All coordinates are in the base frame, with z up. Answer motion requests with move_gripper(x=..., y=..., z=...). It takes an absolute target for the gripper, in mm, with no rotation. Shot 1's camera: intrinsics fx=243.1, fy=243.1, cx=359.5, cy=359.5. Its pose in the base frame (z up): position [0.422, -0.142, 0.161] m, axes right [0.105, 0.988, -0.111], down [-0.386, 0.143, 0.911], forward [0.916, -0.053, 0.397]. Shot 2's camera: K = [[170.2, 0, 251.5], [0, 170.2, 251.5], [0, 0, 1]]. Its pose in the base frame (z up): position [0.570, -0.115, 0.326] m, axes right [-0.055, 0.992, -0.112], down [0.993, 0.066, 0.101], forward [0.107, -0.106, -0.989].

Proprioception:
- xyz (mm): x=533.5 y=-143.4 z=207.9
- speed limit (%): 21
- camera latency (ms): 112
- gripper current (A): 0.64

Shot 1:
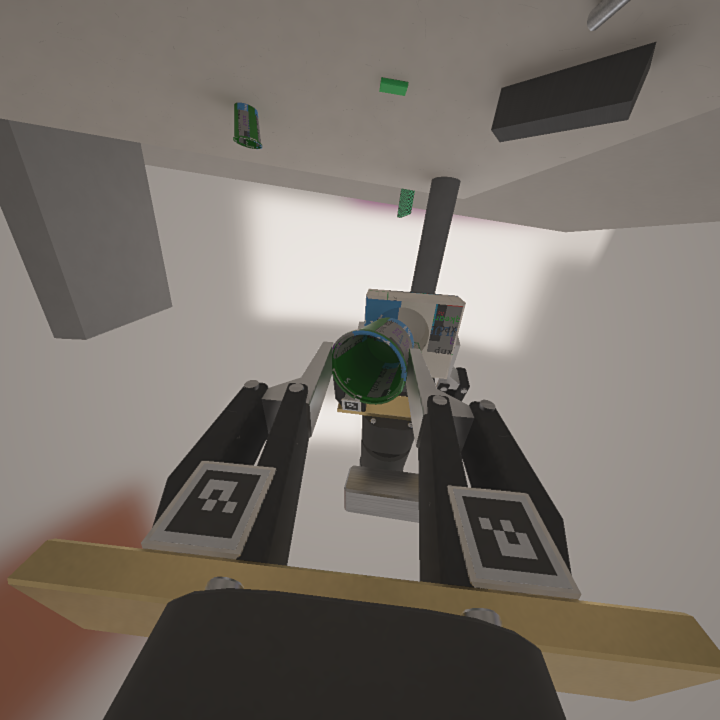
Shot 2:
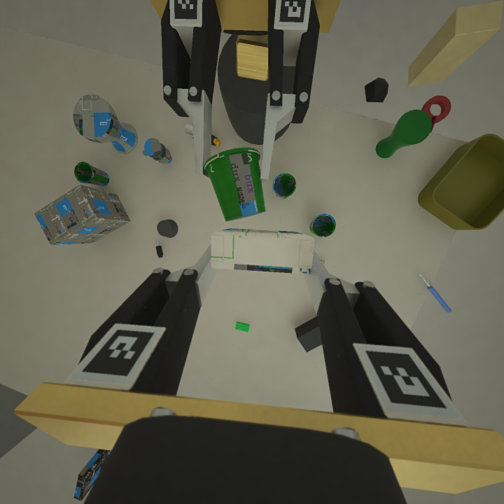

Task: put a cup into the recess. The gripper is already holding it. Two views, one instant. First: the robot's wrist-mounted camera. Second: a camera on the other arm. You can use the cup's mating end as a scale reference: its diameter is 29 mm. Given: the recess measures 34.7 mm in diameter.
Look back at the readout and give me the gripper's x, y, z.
x=533.5 y=-143.4 z=207.9
